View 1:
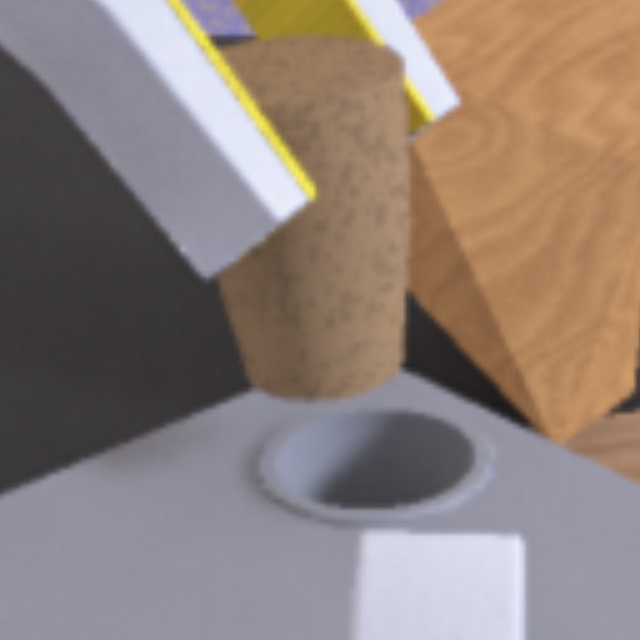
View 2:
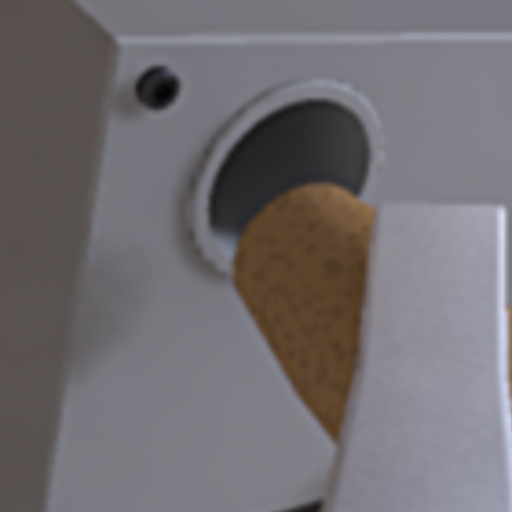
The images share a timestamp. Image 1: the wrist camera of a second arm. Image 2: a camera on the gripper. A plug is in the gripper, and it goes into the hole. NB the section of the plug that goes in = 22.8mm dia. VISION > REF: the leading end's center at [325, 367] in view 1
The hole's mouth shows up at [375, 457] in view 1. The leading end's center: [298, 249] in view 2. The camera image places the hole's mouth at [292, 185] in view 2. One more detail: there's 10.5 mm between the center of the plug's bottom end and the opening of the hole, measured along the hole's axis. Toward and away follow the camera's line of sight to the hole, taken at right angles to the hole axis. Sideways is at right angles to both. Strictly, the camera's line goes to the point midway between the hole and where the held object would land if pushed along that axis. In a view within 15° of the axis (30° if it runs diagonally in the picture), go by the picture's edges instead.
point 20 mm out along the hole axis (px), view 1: [364, 299]
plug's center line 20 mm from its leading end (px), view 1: [305, 198]
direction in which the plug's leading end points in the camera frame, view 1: [0.04, 0.82, 0.57]
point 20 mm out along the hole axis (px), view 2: [387, 271]
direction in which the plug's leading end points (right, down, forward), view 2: [-0.61, -0.59, 0.53]
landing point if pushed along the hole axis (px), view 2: [250, 204]
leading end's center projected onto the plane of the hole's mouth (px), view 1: [332, 447]
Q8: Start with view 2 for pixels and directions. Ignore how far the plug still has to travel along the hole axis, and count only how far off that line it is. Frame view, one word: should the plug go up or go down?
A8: up
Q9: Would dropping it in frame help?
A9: No
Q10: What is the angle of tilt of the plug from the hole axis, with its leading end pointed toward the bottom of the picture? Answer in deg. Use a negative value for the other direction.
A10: -2
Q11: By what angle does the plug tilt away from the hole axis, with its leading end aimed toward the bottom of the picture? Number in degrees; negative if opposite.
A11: -2
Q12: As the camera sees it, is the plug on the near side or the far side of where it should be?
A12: the near side
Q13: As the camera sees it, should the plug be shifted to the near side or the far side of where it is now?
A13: the far side
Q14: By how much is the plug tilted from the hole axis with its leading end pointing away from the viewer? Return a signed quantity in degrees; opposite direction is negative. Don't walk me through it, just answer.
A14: 1
